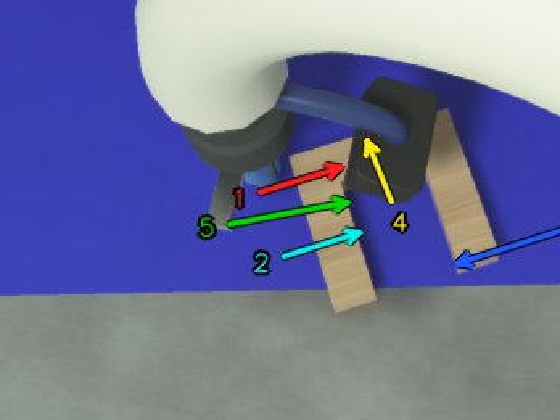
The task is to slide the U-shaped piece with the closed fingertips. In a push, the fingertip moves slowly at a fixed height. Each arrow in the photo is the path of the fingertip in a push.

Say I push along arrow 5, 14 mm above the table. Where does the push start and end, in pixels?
From (229, 224) to (347, 202)

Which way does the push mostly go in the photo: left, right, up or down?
right

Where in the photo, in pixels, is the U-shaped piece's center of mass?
(389, 197)

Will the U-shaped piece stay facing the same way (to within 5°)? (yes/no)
yes
